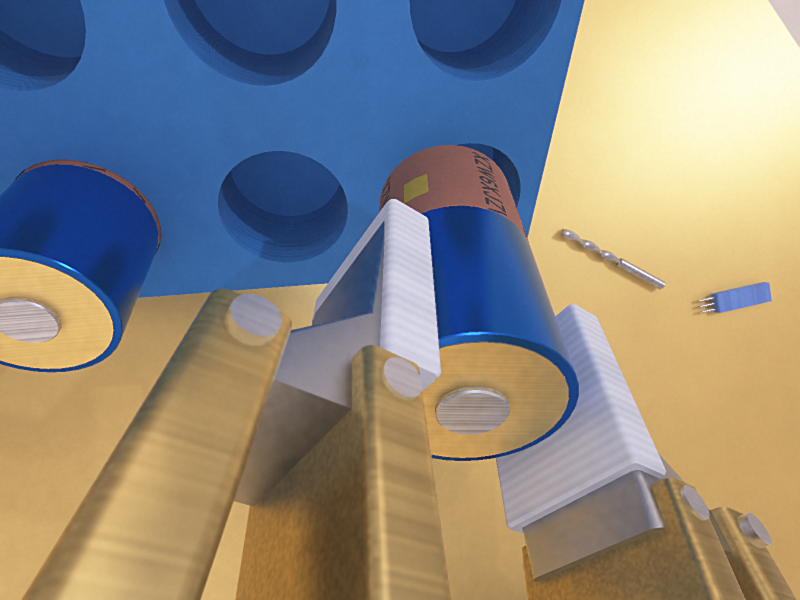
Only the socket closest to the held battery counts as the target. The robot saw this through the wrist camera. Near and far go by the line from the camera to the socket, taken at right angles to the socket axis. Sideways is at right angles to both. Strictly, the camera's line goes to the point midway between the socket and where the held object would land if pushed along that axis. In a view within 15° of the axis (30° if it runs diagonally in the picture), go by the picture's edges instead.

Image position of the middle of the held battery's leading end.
(444, 207)
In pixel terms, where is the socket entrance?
(462, 201)
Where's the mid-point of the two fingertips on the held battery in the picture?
(459, 309)
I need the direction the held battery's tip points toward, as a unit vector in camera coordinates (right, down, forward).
[0.00, -0.66, 0.75]
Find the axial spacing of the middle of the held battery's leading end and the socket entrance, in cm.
1.0
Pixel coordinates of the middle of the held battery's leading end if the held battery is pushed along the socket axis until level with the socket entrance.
(435, 187)
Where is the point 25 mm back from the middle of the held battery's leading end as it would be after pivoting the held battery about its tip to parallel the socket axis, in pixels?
(470, 266)
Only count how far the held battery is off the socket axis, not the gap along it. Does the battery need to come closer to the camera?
No.
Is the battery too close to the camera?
Yes.
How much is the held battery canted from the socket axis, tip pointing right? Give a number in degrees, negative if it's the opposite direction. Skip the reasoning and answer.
+8
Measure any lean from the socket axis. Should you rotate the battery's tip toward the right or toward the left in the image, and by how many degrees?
Toward the left, 8°
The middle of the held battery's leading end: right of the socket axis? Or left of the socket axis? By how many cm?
0.5 cm left
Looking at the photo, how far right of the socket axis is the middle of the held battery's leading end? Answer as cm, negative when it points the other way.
-0.5
